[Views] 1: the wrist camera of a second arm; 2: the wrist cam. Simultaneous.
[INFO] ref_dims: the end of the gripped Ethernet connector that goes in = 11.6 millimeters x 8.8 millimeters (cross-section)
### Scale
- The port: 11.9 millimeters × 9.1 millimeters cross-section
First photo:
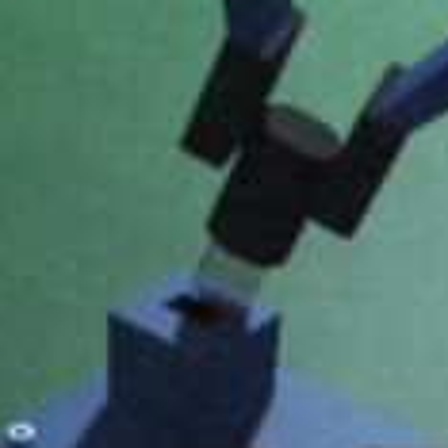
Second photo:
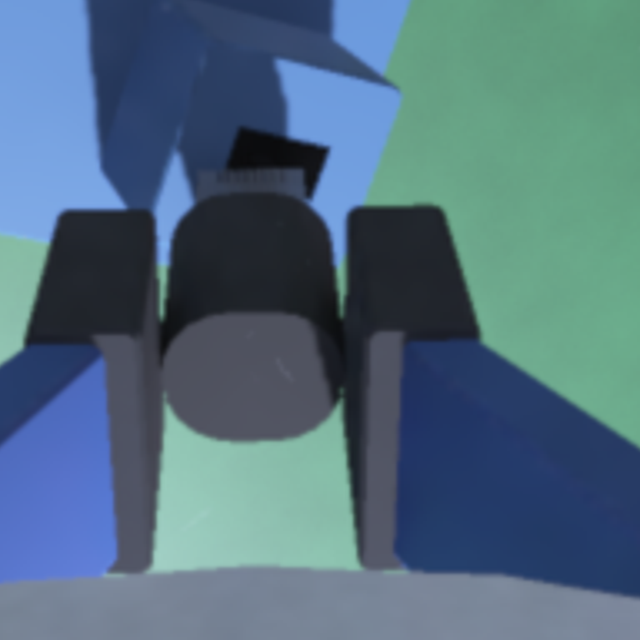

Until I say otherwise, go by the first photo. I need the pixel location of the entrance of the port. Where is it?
(195, 310)

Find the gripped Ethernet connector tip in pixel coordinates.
(218, 299)

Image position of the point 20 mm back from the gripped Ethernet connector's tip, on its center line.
(256, 221)

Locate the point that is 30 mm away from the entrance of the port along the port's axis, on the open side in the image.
(202, 172)

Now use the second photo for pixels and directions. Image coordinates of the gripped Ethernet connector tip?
(250, 196)

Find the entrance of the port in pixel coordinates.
(276, 164)

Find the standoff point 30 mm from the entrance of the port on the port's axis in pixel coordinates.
(383, 272)

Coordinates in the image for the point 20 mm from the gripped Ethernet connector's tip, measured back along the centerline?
(251, 272)

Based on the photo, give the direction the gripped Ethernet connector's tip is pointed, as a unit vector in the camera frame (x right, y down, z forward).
[-0.01, -0.37, 0.93]

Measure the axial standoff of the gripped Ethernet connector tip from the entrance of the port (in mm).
2.0

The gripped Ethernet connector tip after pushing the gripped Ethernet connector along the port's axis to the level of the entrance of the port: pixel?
(244, 189)

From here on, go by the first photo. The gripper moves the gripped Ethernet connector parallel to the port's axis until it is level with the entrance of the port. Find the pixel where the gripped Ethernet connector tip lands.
(218, 307)

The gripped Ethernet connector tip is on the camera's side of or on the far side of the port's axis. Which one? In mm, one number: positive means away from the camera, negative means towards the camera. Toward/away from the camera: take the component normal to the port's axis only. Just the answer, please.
1.3

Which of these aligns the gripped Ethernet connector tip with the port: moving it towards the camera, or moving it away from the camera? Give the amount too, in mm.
1.3 mm towards

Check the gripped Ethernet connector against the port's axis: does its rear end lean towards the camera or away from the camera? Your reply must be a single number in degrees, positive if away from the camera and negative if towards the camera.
-7

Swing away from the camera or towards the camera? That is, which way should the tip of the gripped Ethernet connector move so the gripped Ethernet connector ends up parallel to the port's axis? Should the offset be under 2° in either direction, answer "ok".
towards

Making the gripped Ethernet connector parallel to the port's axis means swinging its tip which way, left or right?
right

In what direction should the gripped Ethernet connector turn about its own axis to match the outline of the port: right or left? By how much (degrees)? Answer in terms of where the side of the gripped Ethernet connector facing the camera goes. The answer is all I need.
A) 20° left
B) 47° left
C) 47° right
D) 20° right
A
